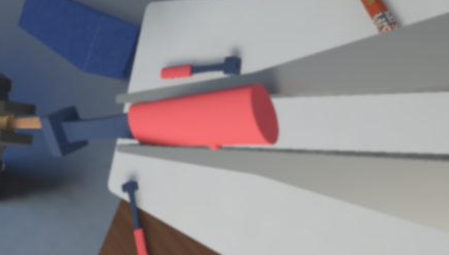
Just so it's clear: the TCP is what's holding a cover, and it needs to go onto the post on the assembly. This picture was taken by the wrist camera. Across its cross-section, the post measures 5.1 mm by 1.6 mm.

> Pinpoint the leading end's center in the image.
[58, 131]
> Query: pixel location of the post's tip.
[41, 121]
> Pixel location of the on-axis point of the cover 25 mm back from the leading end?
[91, 128]
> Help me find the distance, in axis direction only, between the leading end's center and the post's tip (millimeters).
23.8
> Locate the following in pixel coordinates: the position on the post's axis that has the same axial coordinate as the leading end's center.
[65, 120]
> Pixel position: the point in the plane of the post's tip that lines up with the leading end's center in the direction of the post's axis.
[35, 131]
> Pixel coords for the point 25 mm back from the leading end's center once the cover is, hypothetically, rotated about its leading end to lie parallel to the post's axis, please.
[90, 131]
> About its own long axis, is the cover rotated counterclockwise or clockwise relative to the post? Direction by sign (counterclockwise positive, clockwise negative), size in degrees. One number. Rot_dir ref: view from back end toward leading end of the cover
+28
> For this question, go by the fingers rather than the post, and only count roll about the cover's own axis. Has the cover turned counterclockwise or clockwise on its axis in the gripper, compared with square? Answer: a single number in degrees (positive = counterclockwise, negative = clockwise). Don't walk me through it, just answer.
+21
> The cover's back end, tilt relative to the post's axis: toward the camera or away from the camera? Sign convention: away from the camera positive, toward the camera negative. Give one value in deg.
+1
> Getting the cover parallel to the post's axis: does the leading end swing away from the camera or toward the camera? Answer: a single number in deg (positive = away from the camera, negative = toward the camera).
+1
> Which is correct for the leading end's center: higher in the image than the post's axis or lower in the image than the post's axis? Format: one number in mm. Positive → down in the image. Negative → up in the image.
+4.0
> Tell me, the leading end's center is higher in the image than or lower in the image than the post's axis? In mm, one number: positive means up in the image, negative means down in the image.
-4.0
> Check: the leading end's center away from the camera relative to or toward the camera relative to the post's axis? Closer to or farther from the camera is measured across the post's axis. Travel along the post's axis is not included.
toward
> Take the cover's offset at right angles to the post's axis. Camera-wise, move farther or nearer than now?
Farther
